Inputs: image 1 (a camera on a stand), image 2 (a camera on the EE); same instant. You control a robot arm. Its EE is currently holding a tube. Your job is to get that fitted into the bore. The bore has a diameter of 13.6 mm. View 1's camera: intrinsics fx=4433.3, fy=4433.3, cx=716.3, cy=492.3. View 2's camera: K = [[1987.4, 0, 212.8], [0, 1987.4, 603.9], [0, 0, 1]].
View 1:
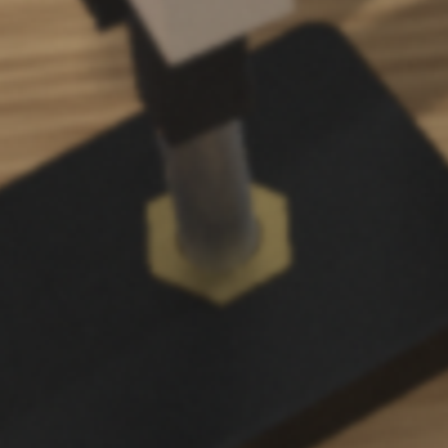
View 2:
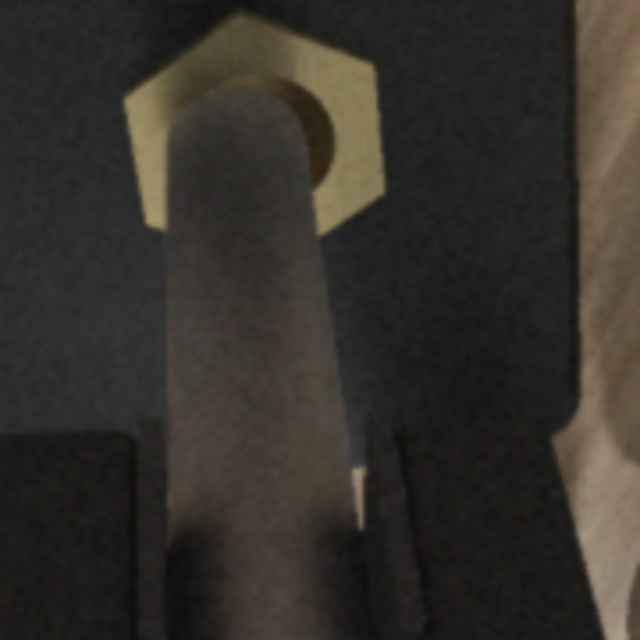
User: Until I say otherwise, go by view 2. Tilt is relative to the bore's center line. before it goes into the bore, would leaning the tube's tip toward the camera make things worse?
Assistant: no
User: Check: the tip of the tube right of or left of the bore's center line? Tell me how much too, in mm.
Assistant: Left, 1.9 mm
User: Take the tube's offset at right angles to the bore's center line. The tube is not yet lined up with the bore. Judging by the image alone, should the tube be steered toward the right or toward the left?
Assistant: Toward the right
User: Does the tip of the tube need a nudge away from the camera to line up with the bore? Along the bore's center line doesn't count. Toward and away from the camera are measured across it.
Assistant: Yes
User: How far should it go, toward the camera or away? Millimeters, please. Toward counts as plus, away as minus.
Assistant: -0.9 mm
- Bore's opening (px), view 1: (218,234)
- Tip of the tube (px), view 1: (219,238)
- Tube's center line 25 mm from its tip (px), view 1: (203,153)
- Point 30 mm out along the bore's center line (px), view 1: (211,127)
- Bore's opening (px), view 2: (257,146)
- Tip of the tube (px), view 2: (235,152)
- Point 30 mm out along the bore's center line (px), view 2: (274,346)
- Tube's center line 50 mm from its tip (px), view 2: (261,486)
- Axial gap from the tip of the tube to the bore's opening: 2.1 mm
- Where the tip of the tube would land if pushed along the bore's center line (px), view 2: (235,139)
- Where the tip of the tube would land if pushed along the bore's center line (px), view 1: (219,245)
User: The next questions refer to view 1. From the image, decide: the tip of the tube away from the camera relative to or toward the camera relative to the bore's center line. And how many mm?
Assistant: Toward, 2.0 mm
